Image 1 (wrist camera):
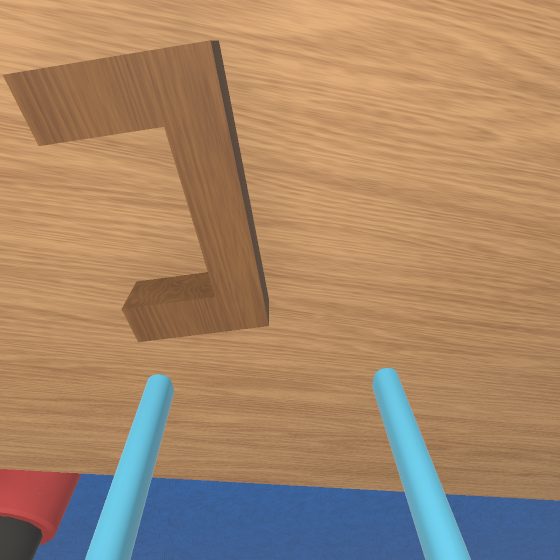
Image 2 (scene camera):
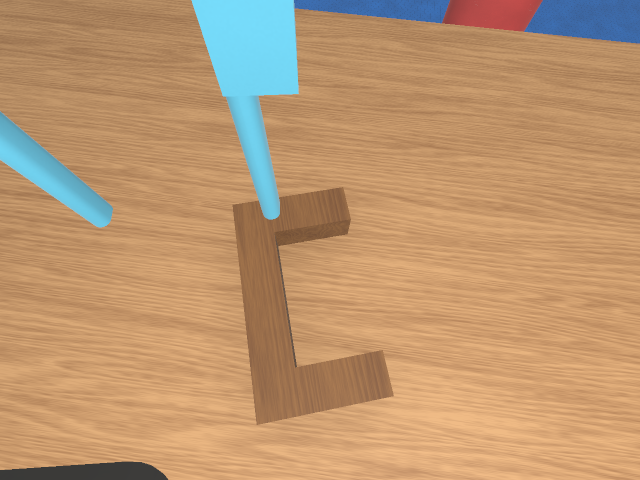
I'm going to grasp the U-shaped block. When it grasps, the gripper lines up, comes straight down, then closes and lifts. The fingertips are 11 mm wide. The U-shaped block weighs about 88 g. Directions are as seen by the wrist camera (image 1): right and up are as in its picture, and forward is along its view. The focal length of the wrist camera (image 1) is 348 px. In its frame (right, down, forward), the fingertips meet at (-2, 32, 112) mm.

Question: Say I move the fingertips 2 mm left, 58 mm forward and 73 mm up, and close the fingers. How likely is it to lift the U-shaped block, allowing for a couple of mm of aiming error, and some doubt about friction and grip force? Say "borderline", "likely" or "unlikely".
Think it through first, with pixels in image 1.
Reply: Open fingertips: (206, 197) and (336, 195)
Their height above the table: 7 mm
Way in: a finger hits the U-shaped block at (192, 203).
Answer: unlikely

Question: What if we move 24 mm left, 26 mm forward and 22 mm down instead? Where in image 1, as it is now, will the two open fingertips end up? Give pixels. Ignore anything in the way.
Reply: (132, 419) and (293, 414)

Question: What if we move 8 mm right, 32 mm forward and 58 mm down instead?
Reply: (215, 499) and (370, 493)

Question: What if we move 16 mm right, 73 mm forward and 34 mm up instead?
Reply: (245, 278) and (365, 275)

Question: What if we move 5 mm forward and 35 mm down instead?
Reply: (176, 482) and (367, 475)

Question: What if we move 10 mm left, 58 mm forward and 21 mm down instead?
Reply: (190, 390) and (321, 386)

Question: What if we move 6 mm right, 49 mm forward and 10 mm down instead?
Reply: (219, 373) and (356, 369)

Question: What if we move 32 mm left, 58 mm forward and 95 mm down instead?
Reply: (144, 543) and (275, 538)

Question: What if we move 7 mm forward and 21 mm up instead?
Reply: (179, 316) and (366, 311)
